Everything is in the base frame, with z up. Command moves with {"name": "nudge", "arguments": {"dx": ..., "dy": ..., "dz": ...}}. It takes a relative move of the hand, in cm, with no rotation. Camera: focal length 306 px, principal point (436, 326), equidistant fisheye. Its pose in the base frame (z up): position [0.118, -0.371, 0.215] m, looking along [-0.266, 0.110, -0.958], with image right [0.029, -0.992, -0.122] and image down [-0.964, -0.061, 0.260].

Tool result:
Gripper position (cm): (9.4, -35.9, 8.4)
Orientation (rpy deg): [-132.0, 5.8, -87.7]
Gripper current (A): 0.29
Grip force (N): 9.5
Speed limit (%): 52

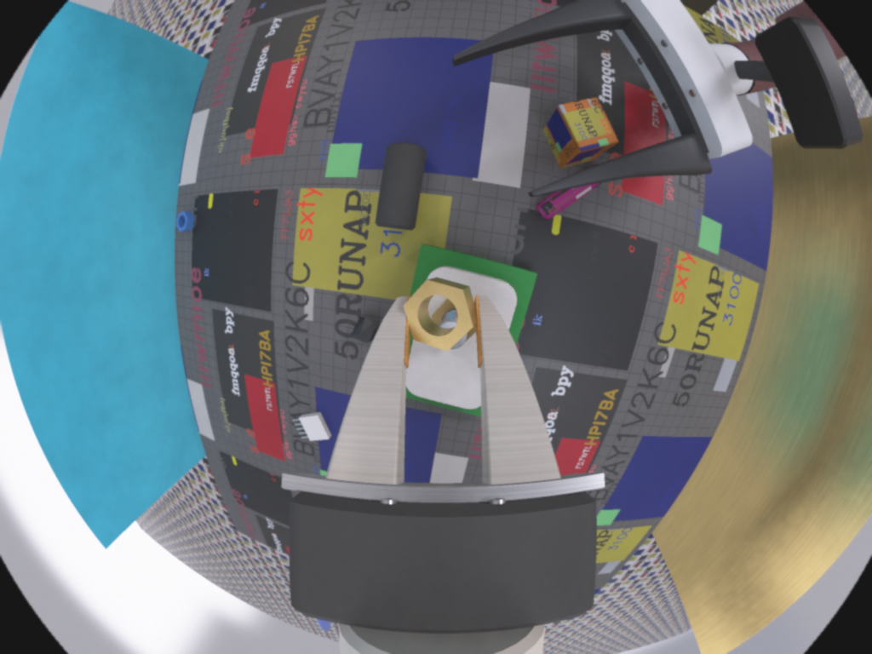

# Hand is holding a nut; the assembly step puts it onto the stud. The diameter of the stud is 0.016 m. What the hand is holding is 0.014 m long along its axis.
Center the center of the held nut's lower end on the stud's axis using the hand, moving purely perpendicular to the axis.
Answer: {"name": "nudge", "arguments": {"dx": -1.8, "dy": -0.2, "dz": 0.0}}
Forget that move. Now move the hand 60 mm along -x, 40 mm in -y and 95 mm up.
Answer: {"name": "nudge", "arguments": {"dx": -6.0, "dy": -4.0, "dz": 9.5}}
